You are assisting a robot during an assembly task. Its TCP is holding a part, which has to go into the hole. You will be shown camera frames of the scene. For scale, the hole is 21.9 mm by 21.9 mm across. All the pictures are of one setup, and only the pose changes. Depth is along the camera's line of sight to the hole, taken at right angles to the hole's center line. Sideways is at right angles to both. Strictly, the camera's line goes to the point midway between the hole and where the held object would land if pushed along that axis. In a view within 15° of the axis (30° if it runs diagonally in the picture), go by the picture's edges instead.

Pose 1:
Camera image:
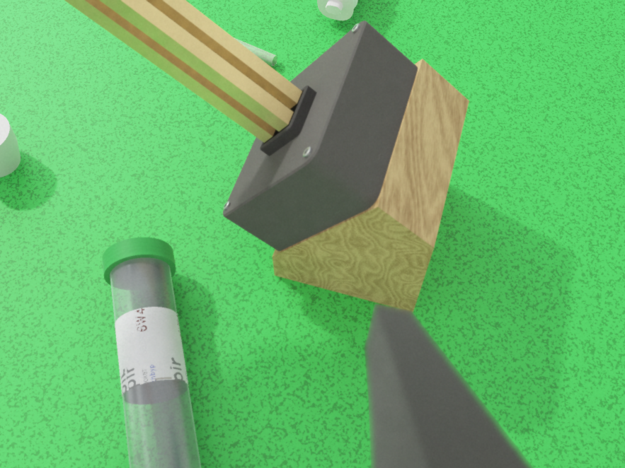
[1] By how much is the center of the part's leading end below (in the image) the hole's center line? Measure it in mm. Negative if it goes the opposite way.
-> 0.0
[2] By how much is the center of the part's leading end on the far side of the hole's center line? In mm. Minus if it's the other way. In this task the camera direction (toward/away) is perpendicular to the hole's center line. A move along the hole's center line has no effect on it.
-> 0.0
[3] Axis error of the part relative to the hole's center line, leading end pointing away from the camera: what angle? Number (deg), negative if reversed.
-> 0.0
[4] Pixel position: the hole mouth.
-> x=283, y=117
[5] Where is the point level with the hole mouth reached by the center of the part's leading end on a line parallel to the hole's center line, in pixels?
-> x=283, y=117

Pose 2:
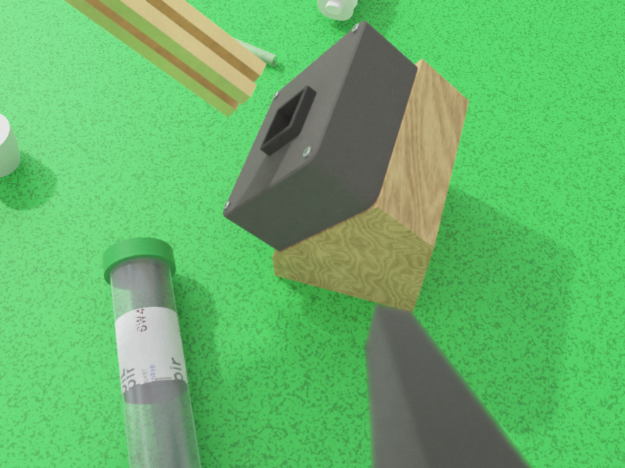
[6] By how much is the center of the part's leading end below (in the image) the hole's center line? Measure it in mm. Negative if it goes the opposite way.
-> 0.2
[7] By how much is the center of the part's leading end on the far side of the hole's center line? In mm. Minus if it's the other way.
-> 0.5
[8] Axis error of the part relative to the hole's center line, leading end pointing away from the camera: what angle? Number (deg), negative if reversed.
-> 0.0
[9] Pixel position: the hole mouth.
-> x=283, y=117
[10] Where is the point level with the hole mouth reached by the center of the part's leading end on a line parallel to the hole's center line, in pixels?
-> x=282, y=117
